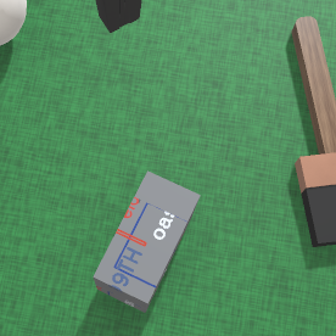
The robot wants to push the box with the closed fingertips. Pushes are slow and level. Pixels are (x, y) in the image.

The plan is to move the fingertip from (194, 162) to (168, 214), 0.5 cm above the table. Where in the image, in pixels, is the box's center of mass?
(146, 244)

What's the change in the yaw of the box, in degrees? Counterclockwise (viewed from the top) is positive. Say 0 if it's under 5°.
0
